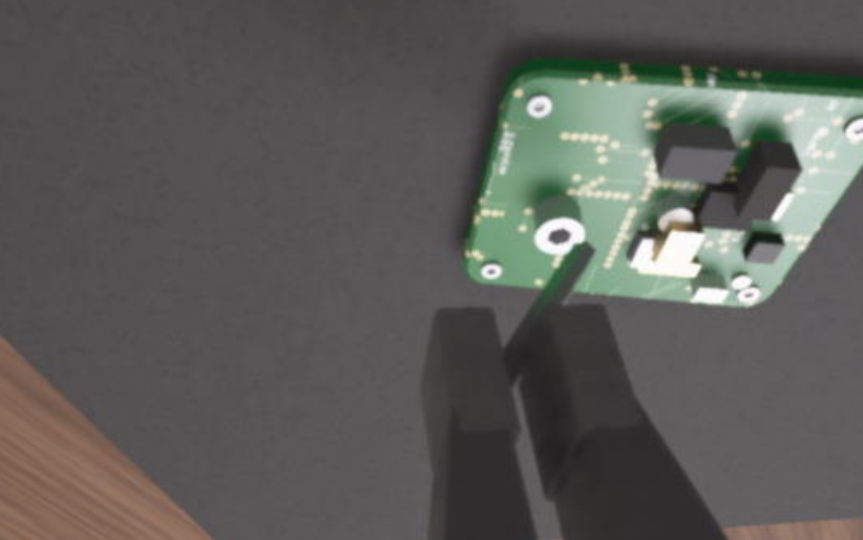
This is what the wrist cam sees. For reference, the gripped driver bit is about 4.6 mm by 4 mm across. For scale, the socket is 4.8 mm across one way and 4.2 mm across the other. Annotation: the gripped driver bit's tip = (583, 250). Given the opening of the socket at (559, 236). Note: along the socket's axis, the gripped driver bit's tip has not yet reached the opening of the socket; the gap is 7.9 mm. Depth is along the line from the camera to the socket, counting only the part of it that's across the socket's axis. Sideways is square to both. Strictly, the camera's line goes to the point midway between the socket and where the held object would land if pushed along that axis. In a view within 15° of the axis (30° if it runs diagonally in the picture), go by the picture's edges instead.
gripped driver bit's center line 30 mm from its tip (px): (512, 361)
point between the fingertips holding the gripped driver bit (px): (506, 348)
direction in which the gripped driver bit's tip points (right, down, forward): [0.57, -0.64, 0.51]
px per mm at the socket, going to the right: 5.9
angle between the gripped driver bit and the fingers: 35°
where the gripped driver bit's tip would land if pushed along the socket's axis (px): (579, 219)
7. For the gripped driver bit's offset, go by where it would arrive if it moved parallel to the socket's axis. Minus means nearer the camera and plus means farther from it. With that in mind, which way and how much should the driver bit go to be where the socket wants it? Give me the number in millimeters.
+3.4 mm
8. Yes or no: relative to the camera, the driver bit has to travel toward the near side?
No
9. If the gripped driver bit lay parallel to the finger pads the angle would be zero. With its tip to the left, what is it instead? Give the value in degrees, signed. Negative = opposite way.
-35
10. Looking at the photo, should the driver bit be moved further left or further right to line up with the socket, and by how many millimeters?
Further left, 3.7 mm
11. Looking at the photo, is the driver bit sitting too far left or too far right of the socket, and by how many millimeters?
Too far right, 3.7 mm
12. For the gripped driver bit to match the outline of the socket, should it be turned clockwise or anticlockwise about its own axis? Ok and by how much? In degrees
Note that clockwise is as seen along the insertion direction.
clockwise, 1°
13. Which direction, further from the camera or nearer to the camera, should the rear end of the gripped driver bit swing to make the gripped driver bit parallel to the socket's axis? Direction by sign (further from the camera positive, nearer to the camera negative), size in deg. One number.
11
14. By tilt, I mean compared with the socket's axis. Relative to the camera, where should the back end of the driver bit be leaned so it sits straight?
Away from the camera
